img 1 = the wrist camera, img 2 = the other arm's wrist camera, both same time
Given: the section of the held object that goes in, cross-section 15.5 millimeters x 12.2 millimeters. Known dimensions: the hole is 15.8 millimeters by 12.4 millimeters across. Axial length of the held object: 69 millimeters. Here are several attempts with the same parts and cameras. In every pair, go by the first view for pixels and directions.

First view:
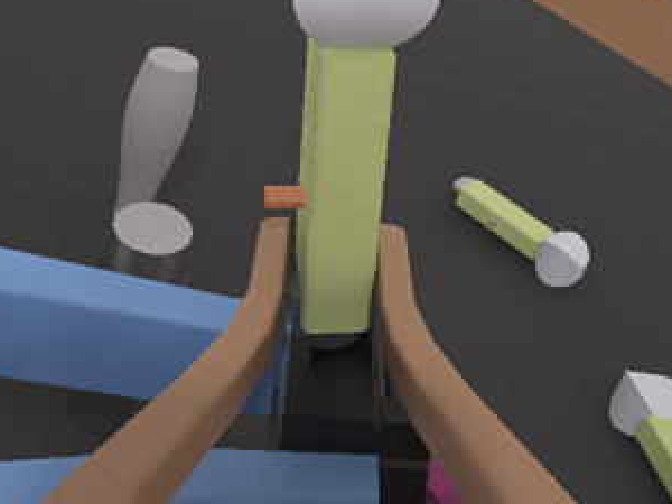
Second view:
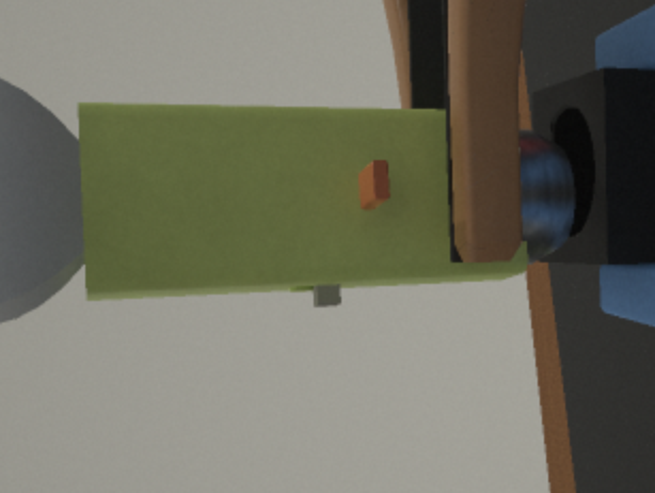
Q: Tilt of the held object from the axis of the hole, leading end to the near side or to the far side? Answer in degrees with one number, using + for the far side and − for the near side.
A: -1

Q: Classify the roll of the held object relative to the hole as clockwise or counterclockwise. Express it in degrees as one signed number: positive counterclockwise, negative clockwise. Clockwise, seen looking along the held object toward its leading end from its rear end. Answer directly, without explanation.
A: 8
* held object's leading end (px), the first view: (327, 320)
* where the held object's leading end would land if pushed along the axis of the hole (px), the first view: (325, 340)

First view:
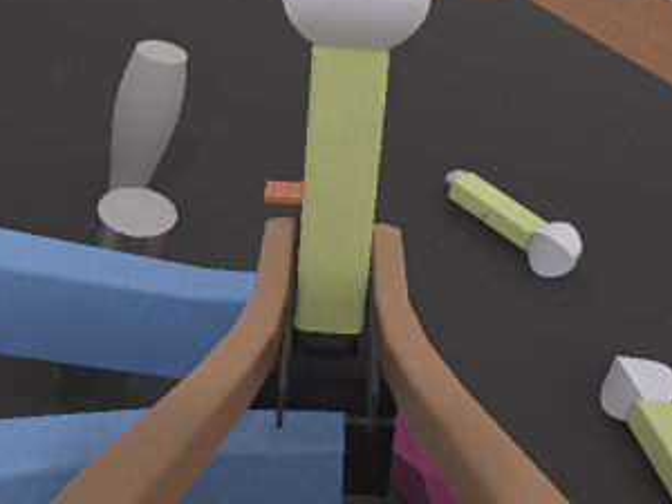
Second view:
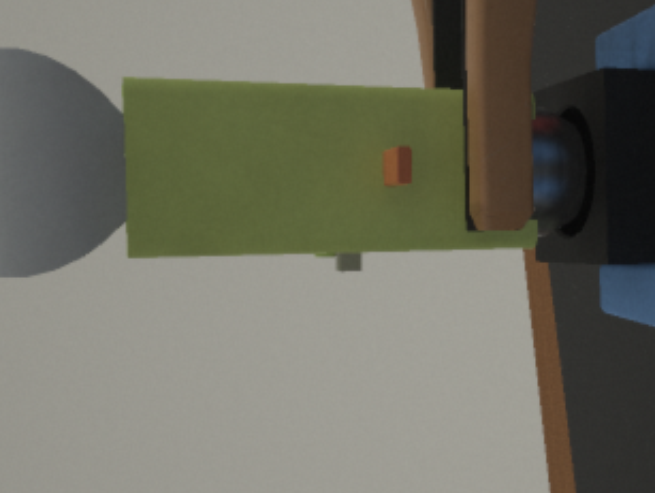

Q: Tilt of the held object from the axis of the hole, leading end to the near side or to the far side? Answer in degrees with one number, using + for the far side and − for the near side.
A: 0

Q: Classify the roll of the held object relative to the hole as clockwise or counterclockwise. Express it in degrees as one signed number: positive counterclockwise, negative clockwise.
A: 0
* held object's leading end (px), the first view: (327, 320)
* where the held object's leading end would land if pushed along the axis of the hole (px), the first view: (327, 321)

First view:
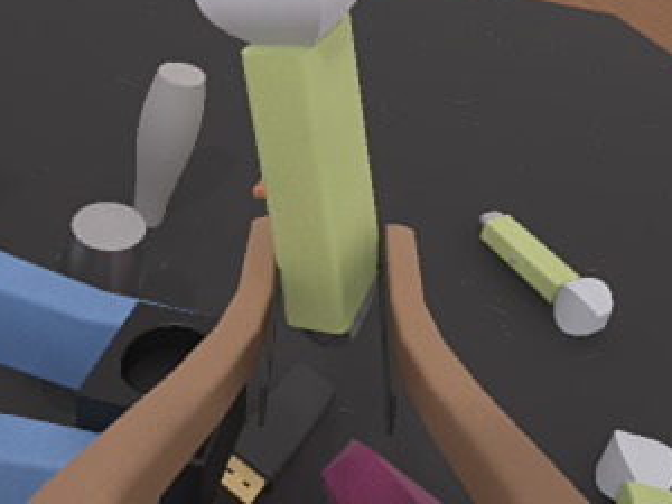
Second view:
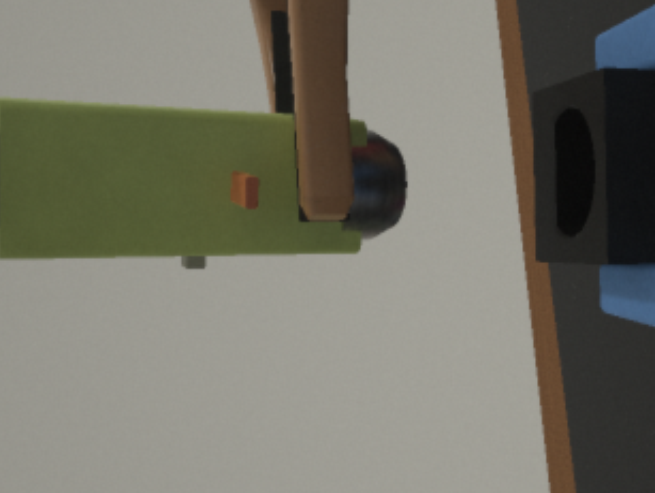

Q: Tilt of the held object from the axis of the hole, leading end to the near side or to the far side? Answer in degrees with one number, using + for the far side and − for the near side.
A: -3

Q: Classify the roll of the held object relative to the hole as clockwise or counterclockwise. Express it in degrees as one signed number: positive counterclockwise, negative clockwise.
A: -10
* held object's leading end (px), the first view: (340, 320)
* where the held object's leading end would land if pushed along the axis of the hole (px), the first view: (335, 394)
